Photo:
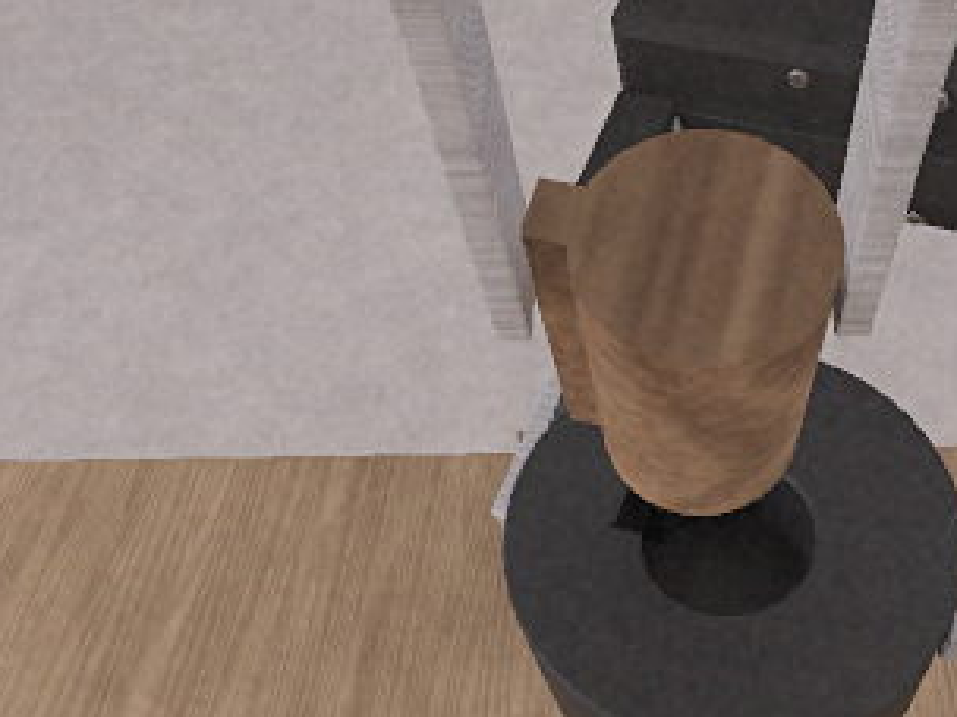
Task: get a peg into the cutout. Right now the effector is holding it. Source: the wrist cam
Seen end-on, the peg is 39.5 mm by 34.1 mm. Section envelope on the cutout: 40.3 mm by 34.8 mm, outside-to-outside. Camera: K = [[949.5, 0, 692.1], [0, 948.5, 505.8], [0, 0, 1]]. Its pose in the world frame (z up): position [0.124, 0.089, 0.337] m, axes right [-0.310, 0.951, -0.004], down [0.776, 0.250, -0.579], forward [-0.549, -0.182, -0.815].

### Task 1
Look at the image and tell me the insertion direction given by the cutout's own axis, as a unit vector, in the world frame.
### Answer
[-0.09, 0.00, -1.00]

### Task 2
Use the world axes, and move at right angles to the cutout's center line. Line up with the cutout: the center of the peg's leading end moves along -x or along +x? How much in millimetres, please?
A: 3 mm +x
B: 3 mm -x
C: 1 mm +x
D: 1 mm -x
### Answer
A

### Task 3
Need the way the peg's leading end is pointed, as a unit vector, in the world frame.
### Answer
[-0.26, -0.09, -0.96]

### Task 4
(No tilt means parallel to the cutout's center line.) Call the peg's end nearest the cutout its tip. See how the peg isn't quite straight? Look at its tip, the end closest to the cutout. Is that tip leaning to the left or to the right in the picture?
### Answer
Left

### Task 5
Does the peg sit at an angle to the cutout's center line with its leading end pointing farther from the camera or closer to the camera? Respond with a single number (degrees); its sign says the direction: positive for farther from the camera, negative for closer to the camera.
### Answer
11

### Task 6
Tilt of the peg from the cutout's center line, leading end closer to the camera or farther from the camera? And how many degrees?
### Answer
11° farther

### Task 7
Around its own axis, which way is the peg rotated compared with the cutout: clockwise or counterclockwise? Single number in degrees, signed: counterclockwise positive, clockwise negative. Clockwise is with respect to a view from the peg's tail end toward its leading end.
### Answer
4

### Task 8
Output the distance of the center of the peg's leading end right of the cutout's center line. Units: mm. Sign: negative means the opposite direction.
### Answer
-5

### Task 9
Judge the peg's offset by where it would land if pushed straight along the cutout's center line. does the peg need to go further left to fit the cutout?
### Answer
no

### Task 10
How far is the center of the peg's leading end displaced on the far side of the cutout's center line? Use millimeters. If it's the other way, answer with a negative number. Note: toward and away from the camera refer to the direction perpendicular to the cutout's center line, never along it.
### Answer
5

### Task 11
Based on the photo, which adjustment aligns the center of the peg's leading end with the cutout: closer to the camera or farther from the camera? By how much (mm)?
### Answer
5 mm closer
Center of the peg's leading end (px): (700, 423)
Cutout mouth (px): (728, 532)
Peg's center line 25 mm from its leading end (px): (702, 355)
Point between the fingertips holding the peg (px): (683, 298)
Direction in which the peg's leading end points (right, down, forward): [0.00, 0.33, 0.94]
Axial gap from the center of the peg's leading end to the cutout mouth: 30 mm
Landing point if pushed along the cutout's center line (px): (704, 509)
